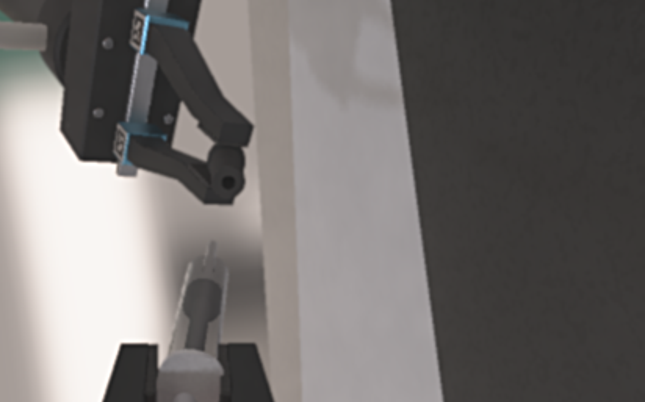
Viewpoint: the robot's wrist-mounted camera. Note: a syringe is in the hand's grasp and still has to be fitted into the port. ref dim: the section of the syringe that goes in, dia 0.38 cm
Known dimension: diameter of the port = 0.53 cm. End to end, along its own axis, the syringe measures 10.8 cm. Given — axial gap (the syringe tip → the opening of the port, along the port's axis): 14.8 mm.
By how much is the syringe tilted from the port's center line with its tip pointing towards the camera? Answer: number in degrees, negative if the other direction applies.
-3
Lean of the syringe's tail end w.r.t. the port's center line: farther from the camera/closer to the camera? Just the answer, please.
closer
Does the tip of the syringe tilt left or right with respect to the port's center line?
right
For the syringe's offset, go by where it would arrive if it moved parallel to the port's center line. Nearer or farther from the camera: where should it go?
nearer
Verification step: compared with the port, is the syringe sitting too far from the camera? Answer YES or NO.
YES
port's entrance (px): (228, 182)
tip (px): (212, 244)
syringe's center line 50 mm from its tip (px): (200, 311)
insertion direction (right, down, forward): [0.02, -0.50, 0.87]
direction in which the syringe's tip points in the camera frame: [0.10, -0.46, 0.88]
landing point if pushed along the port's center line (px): (212, 227)
